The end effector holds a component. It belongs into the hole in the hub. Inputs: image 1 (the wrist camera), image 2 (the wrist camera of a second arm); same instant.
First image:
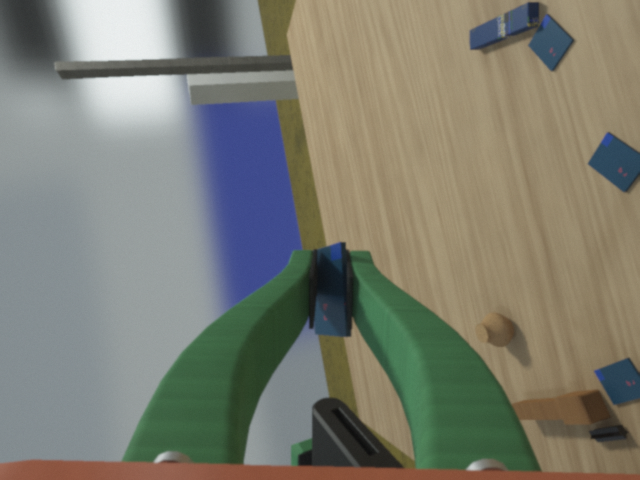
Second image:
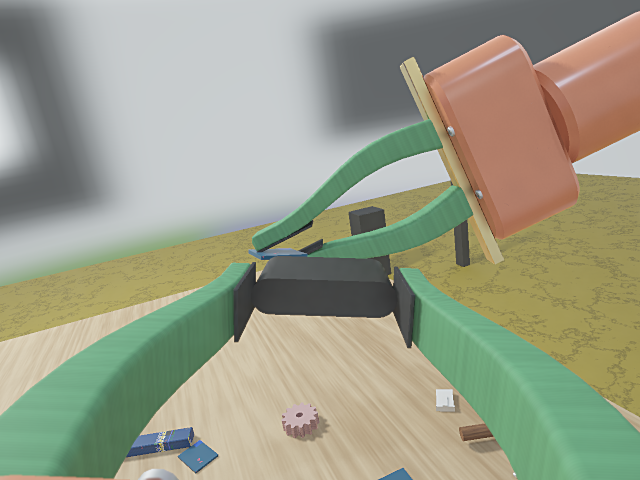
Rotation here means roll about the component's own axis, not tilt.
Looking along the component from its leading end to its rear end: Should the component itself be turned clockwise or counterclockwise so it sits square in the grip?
counterclockwise
